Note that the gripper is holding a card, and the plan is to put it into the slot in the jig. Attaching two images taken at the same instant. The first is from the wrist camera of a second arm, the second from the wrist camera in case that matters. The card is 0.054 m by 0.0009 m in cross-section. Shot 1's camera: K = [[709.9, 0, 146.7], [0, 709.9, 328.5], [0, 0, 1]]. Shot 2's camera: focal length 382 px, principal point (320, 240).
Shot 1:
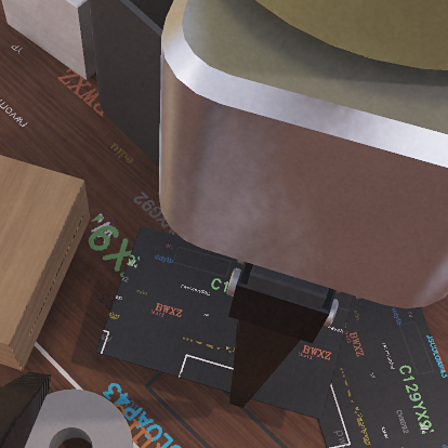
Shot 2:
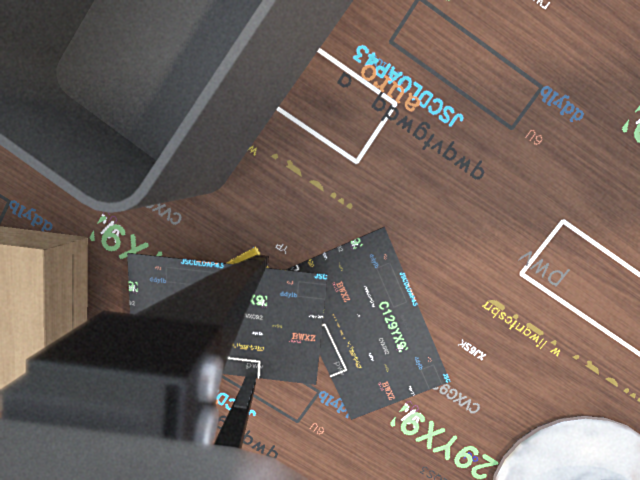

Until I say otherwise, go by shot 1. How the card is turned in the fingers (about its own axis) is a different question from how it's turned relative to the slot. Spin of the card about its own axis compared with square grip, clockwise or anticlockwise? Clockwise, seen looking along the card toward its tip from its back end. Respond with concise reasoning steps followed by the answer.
Across its tip, its midline runs from (96, 348) to (139, 229)
Square in the fingers, that would run from (96, 346) to (139, 232)
So it's rolled about 5° anticlockwise
Answer: Anticlockwise
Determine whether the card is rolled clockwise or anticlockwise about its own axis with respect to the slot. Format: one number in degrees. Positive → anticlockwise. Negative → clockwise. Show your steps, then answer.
Across its tip, its midline runs from (96, 348) to (139, 229)
Matched to the slot, that would run from (96, 346) to (139, 232)
So it's rolled about 5° anticlockwise
Answer: 5
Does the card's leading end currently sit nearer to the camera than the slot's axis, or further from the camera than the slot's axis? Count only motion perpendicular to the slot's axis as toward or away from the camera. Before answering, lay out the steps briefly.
Shot 1: tip at (118, 287), slot at (57, 273)
Shot 2: tip at (130, 310), slot at (72, 314)
Let g be the gap along the axis, d the offset away from shot 1's camera, and s the offset downward in shot 1
s ≈ -1.9 mm
In shot 1 it looks 23.9 mm out along the axis: 0.96 g + 0.28 d = 23.9
In shot 2 it looks -4.6 mm across the axis (down is positive): -0.75 d + 0.66 s = -4.6
Solving: g = 23.6 mm, d = 4.5 mm
Answer: Further
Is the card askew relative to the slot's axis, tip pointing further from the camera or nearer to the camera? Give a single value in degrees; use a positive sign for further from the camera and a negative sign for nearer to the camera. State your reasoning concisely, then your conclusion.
If it were straight, the card would be seen about 79° from end-on
It's seen about 78° from end-on
Its back end leans 79 - 78 = 1° nearer to the camera, so its tip points further from the camera
Answer: 1
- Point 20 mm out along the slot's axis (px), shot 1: (106, 288)
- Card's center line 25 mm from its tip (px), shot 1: (180, 305)
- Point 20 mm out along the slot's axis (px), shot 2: (117, 319)
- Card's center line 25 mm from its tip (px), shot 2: (185, 316)
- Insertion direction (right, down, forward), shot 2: [-0.99, -0.12, 0.00]
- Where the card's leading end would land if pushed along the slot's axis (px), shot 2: (77, 303)
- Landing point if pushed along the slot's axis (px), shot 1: (62, 269)
